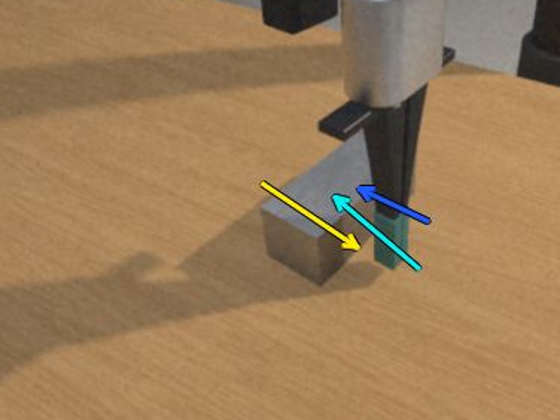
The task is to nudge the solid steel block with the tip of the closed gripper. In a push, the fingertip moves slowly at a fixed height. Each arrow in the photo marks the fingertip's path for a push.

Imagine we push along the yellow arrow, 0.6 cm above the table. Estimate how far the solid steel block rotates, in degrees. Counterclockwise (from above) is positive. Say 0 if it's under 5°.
46
